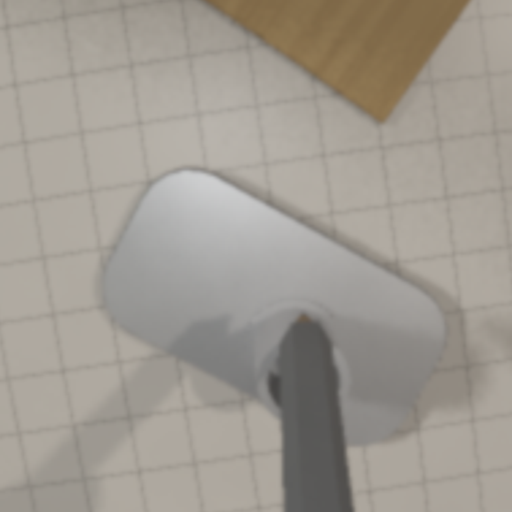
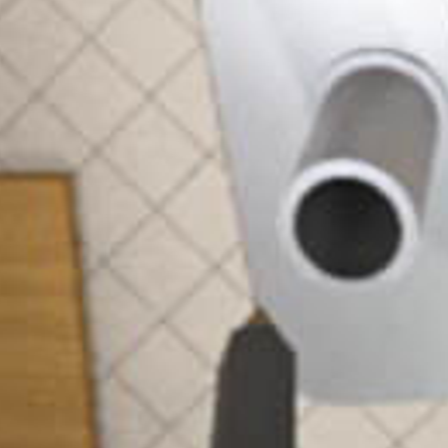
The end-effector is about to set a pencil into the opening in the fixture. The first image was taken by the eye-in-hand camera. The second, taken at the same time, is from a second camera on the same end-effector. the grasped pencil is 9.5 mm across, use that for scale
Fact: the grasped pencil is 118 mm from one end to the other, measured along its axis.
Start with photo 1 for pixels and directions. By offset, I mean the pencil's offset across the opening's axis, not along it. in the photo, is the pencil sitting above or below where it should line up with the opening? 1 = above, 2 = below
1

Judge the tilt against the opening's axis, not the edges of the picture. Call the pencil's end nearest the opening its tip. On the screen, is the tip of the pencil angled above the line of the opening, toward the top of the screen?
Yes

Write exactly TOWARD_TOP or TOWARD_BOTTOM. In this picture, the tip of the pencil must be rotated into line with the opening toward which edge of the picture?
TOWARD_BOTTOM

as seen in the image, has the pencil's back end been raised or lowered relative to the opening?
it's been lowered.

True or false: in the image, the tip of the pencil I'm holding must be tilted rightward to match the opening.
False
